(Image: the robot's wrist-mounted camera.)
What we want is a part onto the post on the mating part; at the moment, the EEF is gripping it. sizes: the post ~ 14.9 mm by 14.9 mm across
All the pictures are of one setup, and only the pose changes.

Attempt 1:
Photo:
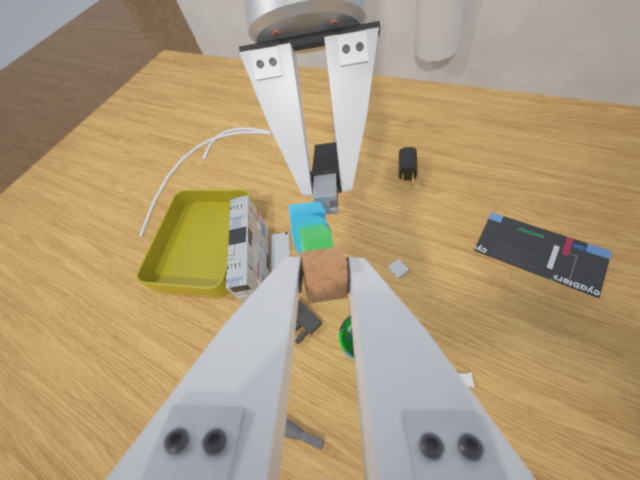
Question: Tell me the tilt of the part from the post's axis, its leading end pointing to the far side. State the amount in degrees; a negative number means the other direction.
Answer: 15
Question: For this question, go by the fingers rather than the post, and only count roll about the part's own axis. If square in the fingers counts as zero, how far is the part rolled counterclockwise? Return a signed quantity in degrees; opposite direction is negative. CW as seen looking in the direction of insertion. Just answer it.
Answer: 4
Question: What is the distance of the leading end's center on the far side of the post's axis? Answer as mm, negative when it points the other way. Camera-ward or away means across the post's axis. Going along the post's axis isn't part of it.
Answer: 7.3
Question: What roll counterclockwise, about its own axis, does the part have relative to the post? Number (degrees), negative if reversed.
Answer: -6
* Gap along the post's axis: 4.7 mm

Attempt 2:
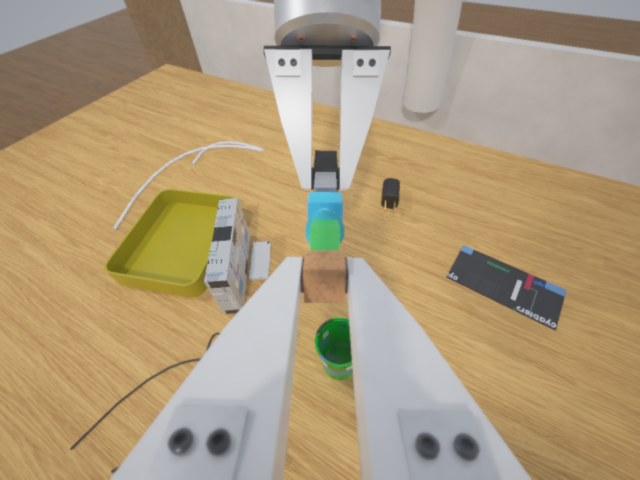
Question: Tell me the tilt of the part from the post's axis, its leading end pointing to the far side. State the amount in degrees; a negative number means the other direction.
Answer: 0
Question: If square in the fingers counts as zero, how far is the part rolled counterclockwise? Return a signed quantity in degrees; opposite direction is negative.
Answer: 0
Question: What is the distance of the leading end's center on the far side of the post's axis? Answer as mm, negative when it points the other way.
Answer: 0.0
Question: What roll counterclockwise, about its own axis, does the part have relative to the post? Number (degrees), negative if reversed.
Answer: 0
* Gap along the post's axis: 16.4 mm

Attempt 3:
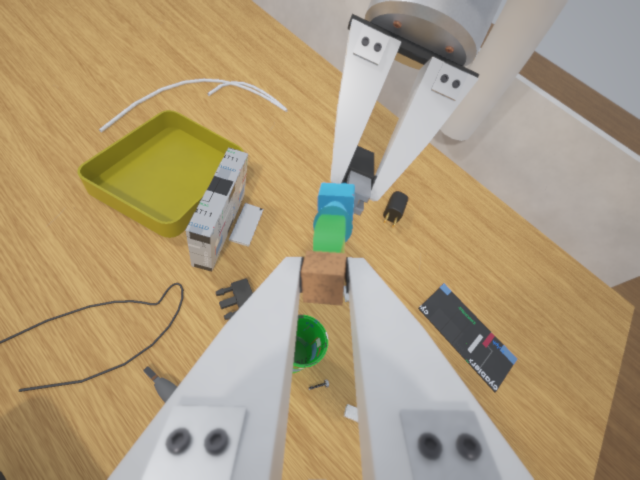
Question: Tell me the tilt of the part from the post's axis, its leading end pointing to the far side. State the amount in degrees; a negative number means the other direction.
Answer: -3
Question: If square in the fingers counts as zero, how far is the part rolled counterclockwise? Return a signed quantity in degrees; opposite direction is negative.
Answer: 1
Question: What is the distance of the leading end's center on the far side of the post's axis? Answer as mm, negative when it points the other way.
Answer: -1.9
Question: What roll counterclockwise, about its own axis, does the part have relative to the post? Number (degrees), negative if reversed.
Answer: 21
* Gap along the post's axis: 0.8 mm

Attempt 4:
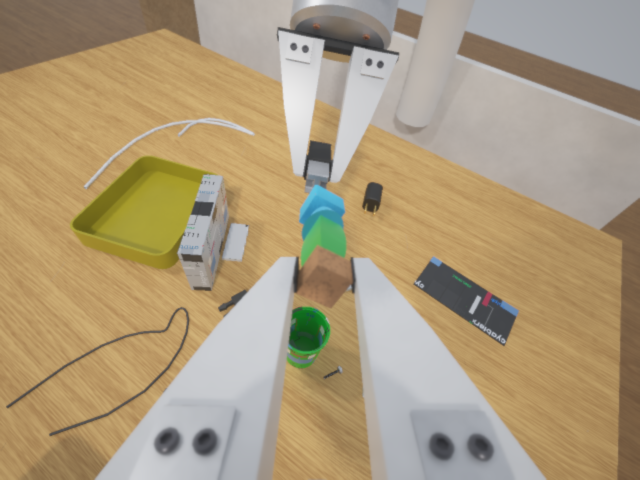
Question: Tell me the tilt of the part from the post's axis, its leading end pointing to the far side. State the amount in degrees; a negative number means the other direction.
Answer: -1
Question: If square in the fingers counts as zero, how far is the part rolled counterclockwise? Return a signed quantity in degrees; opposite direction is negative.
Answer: -31
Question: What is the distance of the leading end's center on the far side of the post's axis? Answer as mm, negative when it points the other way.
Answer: 3.2
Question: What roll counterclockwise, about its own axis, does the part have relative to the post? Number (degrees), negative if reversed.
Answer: -21
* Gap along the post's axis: 25.2 mm

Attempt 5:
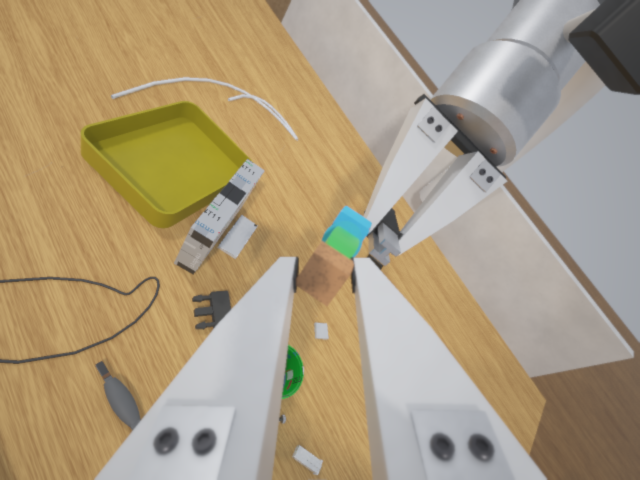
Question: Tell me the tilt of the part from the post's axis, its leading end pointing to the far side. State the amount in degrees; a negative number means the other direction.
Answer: 7
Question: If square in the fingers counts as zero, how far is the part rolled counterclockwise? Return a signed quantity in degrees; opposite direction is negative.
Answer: -30
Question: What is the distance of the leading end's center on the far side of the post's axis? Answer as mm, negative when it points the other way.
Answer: -20.9
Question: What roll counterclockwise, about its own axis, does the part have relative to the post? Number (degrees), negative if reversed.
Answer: 10
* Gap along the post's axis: 2.0 mm

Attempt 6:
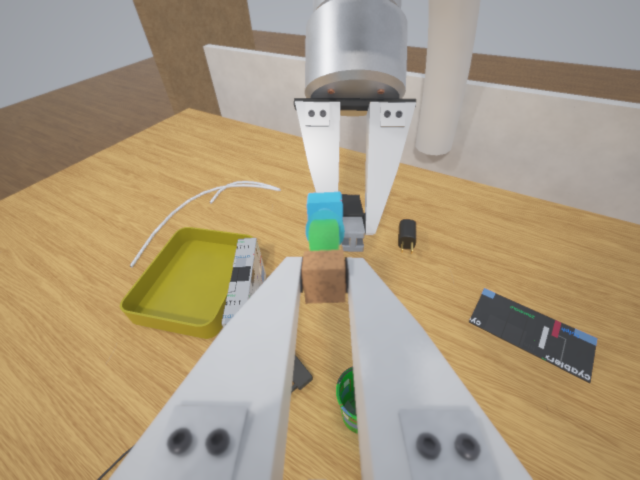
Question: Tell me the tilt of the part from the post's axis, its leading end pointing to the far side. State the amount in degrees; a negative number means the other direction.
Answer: -6
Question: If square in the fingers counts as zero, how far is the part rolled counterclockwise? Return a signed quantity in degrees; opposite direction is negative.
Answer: 4
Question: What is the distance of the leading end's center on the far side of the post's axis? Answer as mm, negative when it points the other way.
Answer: -26.4
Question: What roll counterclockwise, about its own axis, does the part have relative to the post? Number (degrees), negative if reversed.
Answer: 4
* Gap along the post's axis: 3.1 mm

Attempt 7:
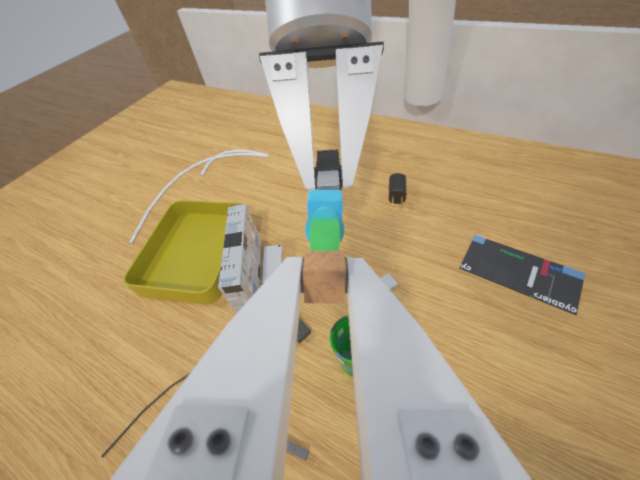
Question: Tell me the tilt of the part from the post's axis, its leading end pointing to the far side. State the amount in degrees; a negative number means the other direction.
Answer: -2
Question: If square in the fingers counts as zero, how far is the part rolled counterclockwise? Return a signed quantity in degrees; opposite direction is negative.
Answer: 0
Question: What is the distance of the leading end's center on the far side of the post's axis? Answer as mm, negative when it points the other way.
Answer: -1.5
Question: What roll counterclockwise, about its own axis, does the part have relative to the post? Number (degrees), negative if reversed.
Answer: -5
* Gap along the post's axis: 19.9 mm

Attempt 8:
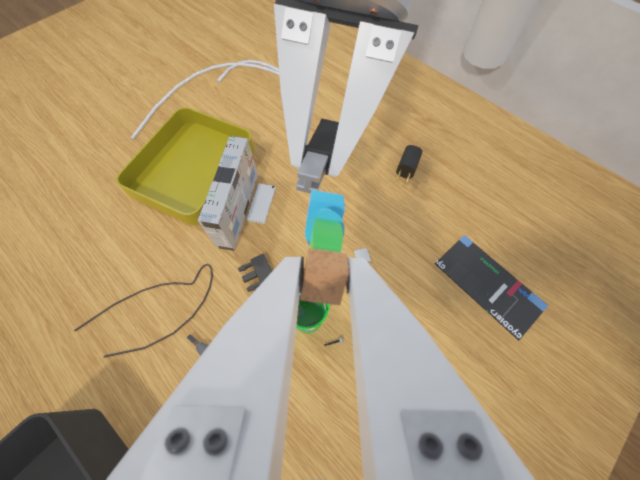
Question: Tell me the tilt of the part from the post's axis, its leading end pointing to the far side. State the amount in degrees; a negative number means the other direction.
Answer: 16
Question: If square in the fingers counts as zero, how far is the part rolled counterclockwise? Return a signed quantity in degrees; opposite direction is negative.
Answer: -9
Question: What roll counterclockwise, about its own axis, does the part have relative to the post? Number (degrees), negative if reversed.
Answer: 0
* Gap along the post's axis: 16.5 mm
